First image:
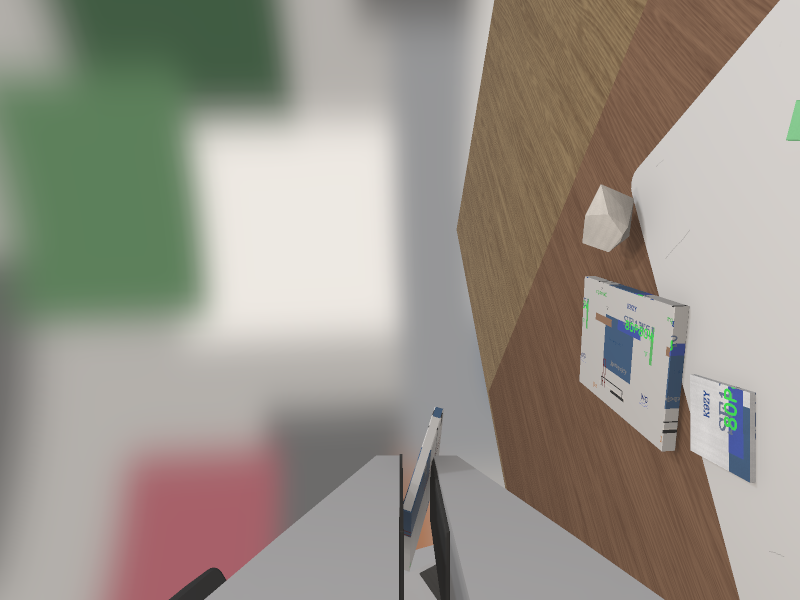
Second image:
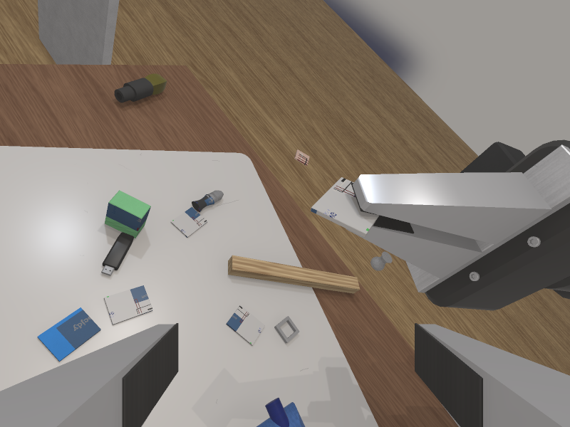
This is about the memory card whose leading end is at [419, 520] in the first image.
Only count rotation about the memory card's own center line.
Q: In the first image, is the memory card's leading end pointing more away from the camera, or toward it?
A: Away

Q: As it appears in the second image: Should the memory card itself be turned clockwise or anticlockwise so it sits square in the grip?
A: Clockwise

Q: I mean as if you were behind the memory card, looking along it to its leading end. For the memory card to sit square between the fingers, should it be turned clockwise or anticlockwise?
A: Anticlockwise

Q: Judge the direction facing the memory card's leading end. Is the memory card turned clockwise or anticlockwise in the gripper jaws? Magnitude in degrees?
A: Anticlockwise, 18 degrees

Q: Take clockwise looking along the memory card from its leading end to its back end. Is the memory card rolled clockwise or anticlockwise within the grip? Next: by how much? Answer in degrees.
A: Anticlockwise, 18 degrees
